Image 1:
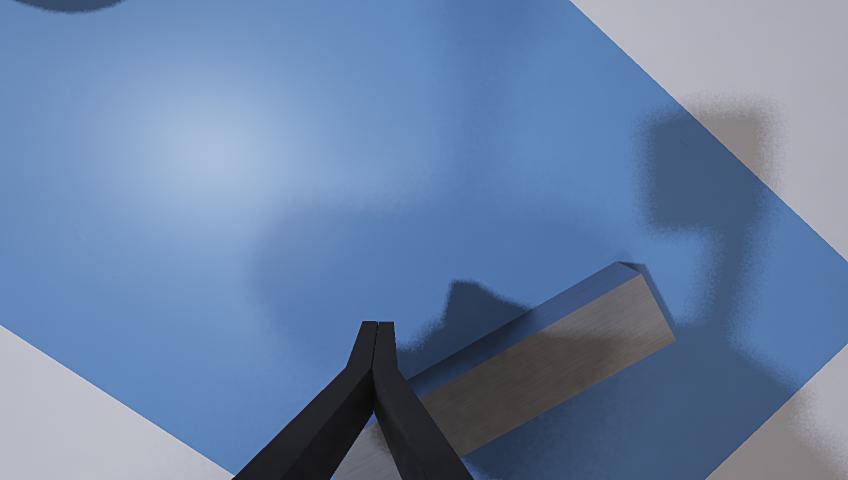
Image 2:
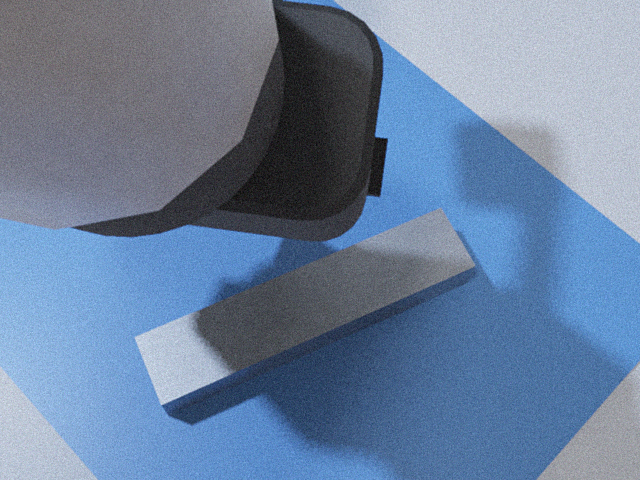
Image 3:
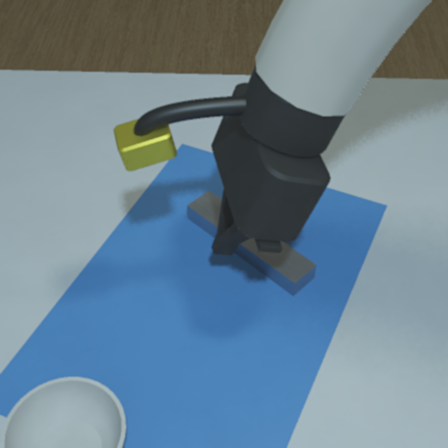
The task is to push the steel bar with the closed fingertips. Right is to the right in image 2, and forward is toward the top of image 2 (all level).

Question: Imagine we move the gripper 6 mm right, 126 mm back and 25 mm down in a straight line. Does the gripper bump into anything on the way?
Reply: No
